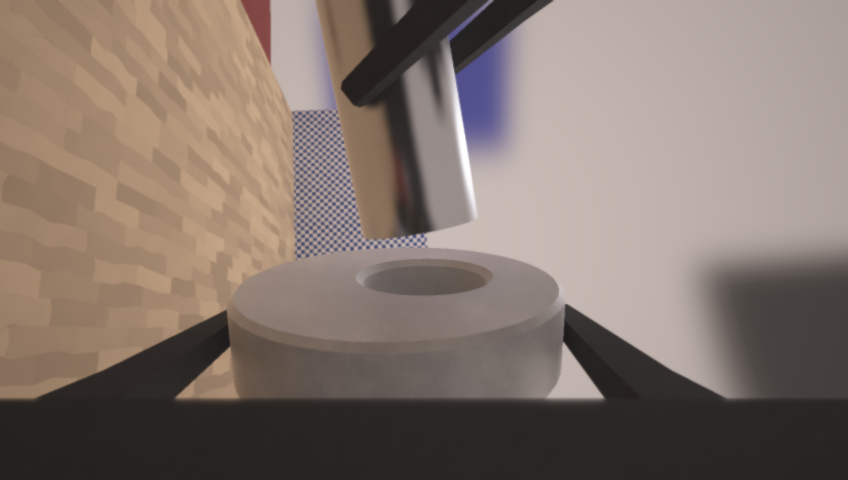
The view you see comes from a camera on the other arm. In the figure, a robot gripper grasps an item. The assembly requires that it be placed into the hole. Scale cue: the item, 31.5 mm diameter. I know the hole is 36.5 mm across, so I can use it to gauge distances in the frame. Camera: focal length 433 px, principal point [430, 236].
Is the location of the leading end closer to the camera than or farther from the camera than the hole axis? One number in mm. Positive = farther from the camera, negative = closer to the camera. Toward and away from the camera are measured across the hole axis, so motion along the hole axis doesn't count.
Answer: -7.6

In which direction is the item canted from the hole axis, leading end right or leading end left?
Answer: right

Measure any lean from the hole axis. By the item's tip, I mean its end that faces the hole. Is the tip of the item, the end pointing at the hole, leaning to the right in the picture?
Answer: Yes

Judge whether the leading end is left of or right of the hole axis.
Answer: left

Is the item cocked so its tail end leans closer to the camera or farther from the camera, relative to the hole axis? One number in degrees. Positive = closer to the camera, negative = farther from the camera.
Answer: -2.1

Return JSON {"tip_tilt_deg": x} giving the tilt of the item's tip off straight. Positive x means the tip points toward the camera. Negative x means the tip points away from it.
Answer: {"tip_tilt_deg": 2.1}
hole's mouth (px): [424, 274]
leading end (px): [420, 226]
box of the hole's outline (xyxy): [363, 260, 486, 293]
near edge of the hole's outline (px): [425, 293]
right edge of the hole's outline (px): [486, 273]
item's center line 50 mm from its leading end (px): [385, 35]
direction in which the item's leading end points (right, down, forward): [0.17, 0.97, 0.14]
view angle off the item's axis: 83.3°
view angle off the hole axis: 74.7°
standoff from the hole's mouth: 15.6 mm
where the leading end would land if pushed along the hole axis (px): [420, 281]
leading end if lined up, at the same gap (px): [424, 222]
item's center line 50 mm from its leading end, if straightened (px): [418, 30]
